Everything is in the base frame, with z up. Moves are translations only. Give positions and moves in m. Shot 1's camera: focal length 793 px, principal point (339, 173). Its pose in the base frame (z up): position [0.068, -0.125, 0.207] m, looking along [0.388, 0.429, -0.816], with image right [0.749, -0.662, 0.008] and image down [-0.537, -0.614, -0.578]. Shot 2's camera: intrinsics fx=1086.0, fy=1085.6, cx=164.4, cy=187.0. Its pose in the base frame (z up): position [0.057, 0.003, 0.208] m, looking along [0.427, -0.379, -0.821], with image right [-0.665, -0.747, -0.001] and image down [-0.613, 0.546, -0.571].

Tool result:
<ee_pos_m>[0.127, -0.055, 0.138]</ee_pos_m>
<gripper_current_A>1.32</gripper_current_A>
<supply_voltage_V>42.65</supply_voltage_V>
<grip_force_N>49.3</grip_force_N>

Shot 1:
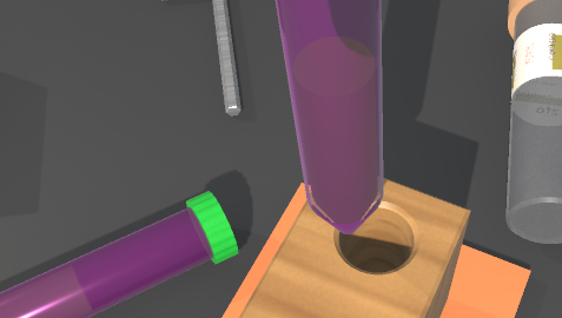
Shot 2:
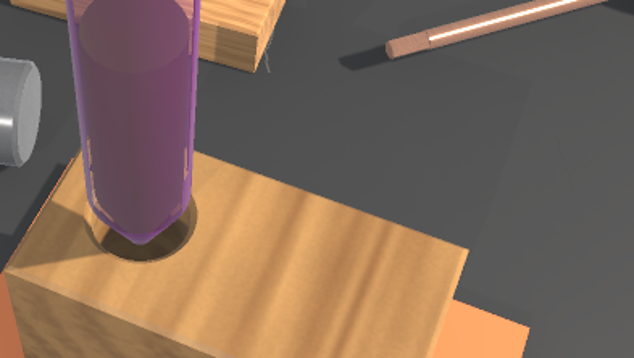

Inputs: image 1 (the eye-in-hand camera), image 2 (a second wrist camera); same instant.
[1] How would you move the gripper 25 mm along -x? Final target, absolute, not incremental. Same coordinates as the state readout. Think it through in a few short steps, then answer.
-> Now at [0.127, -0.055, 0.138]
Move by [-0.025, 0.000, 0.000]
x: 0.127 - 0.025 = 0.102
y: -0.055 + 0.000 = -0.055
z: 0.138 + 0.000 = 0.138
=> [0.102, -0.055, 0.138]
